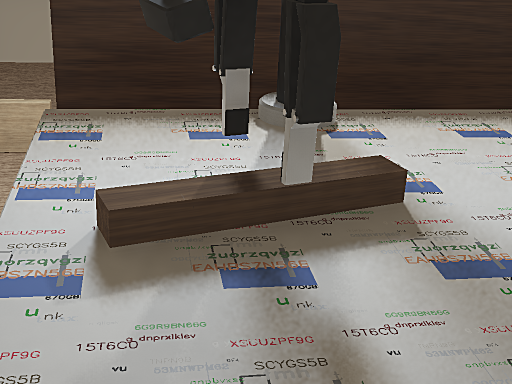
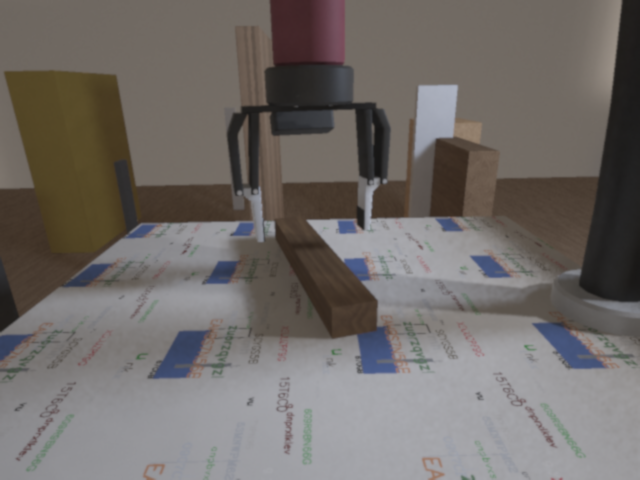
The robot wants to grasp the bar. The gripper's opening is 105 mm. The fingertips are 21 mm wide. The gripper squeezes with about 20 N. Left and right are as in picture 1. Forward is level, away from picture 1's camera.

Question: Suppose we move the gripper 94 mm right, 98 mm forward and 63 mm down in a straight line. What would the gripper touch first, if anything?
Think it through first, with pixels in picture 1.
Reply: Path of the gripper's tip: (262, 155) to (359, 188)
Height above the table: 48 mm to -15 mm
After 98 mm, a finger hits the bar at (353, 177).
Answer: The bar
